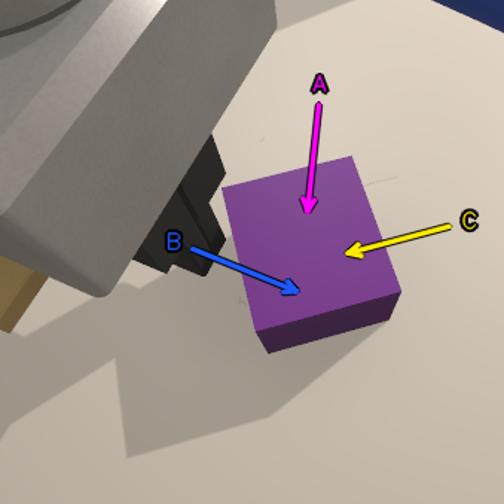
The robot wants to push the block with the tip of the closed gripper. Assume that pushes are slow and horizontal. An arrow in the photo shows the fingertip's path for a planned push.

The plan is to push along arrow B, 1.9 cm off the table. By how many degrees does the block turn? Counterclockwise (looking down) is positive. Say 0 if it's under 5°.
21
